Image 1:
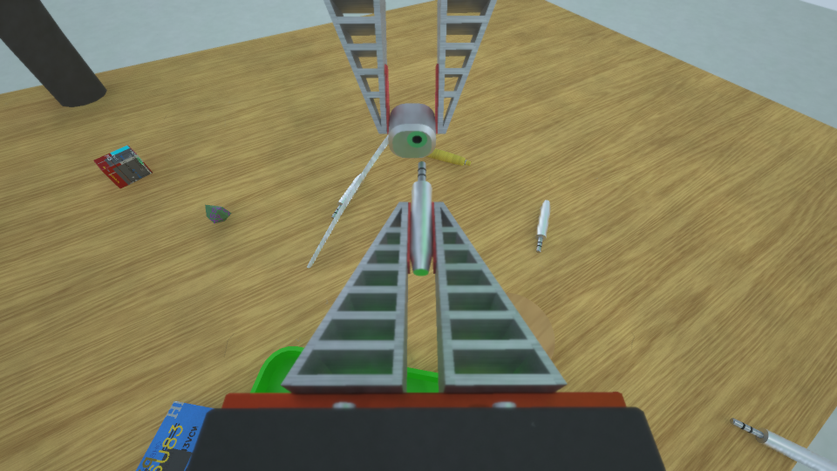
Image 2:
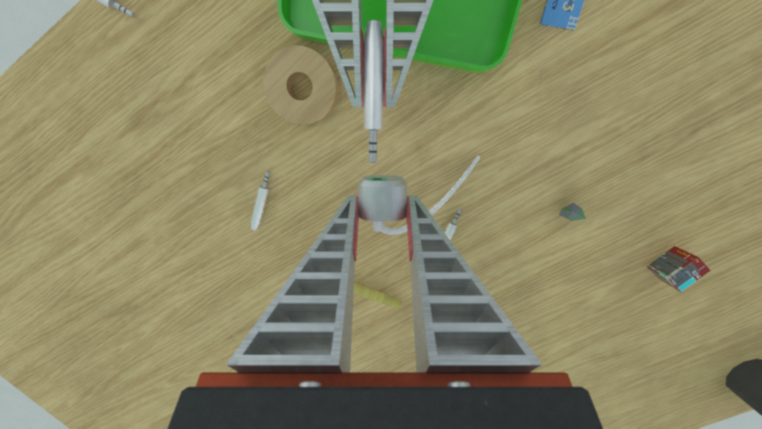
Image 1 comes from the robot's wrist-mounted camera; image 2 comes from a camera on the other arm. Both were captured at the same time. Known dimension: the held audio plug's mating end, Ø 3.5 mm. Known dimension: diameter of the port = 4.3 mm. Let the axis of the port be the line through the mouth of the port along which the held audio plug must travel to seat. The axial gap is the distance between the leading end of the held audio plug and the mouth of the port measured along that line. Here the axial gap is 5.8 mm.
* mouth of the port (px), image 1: (417, 139)
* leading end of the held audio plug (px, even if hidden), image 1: (422, 163)
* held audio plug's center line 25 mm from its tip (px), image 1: (421, 208)
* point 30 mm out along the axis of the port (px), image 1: (417, 192)
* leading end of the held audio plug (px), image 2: (372, 162)
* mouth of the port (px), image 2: (377, 179)
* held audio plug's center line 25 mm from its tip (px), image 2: (373, 100)
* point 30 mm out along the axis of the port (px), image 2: (377, 101)
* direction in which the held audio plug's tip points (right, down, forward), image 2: [-0.02, 0.96, 0.29]
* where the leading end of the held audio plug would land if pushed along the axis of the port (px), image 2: (372, 175)
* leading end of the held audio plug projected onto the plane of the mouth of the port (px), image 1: (421, 154)
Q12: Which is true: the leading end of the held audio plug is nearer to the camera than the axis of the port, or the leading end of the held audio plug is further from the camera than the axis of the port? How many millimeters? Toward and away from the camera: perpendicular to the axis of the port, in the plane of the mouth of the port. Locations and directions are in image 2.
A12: 8.2 mm further
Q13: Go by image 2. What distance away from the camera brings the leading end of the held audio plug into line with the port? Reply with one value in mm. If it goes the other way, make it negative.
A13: -8.2
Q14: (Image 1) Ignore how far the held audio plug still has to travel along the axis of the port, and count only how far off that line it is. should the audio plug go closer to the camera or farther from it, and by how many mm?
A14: closer to the camera, 8.2 mm
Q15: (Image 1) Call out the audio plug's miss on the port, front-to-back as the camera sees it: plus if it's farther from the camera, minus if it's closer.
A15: +8.2 mm
